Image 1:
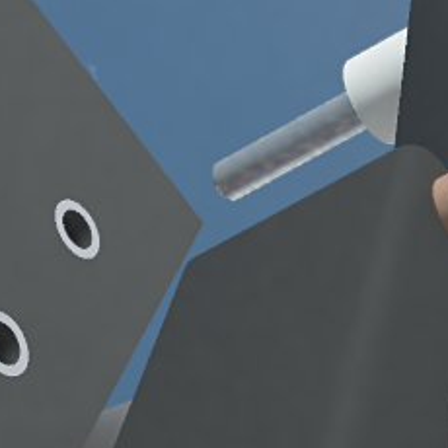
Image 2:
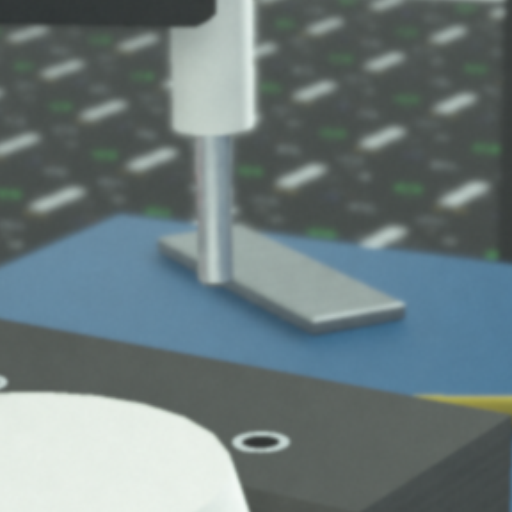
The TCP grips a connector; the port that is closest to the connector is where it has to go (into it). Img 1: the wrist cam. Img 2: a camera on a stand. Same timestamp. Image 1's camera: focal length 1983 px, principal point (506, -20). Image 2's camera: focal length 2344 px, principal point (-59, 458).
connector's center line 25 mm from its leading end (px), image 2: (211, 62)
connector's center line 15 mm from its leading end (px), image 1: (346, 115)
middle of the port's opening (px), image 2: (260, 442)
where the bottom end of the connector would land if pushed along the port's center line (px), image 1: (72, 265)
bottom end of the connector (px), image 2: (216, 282)
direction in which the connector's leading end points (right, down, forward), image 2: [0.06, 0.93, 0.35]
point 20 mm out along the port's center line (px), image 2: (258, 275)
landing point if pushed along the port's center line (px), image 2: (219, 439)
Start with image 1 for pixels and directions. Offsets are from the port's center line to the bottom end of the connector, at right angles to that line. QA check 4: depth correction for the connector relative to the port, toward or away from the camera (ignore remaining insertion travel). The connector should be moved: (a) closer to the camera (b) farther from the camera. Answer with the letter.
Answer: b
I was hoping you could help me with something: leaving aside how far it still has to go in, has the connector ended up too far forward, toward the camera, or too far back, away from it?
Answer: forward
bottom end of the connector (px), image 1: (221, 184)
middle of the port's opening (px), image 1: (77, 229)
